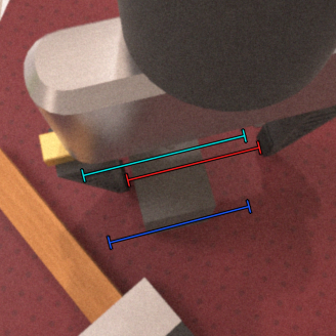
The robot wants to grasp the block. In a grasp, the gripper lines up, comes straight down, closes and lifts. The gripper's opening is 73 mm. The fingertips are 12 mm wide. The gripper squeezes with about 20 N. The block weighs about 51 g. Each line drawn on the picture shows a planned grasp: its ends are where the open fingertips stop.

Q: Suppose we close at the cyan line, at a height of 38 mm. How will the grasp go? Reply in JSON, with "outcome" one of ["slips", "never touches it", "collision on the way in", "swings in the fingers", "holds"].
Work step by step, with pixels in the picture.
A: Open fingertips: [83, 175] and [244, 135]
Way in: clear.
Between the pads: nothing. They close 6 mm short of it.
Answer: {"outcome": "never touches it"}
